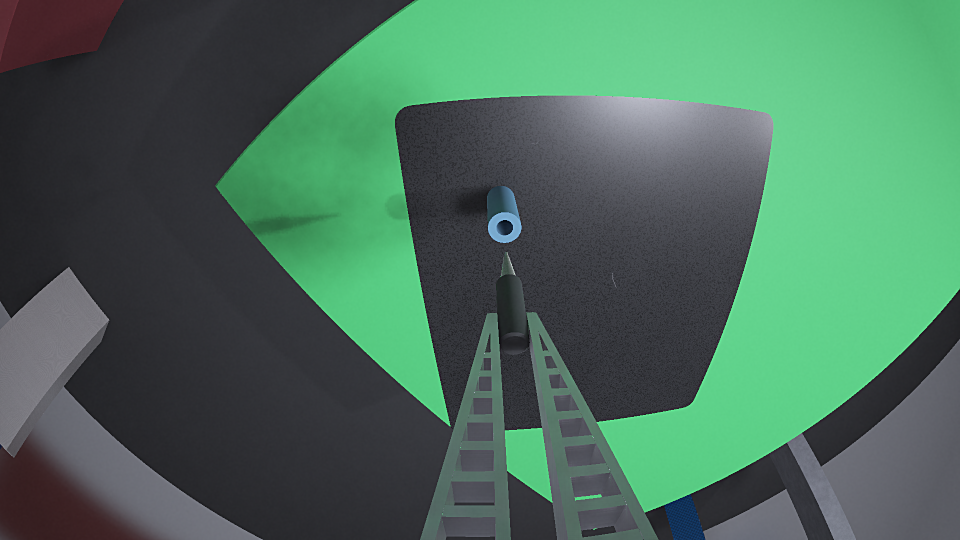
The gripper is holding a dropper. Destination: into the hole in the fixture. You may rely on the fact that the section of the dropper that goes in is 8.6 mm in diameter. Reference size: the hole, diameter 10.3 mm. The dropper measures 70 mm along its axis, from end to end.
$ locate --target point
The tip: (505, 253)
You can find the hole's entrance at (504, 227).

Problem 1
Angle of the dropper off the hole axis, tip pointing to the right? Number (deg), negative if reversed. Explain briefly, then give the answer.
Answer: Tip at (505, 253)
50 mm back along its center line: (511, 312)
If it were straight, that would be at (512, 309)
The difference has a component of 1.6 px to the left
At about 2.38 px/mm, that's 1.6 / 2.38 = 0.7 mm
Its tail end leans asin(0.7 / 50) = 1° that way, so its tip points to the right
=> 1
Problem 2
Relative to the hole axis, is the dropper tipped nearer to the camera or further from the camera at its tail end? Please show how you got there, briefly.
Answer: If it were straight, the dropper would be seen about 28° from end-on
It's seen about 30° from end-on
Its tail end leans 30 - 28 = 2° further from the camera, so its tip points nearer to the camera
=> further
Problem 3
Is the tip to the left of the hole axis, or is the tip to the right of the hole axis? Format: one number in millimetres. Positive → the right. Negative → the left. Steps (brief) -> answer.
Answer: Tip at (505, 253), hole at (504, 227)
Gap along the axis ≈ 31.4 mm
Pushed straight in, it lands at (502, 229)
Its miss has a component of 1.9 px to the left
Scale that way ≈ 1.64 px/mm
Offset = 1.9 / 1.64 = 1.2 mm
=> -1.2
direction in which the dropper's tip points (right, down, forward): [0.01, -0.54, 0.84]
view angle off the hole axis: 24 deg
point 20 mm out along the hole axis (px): (506, 242)
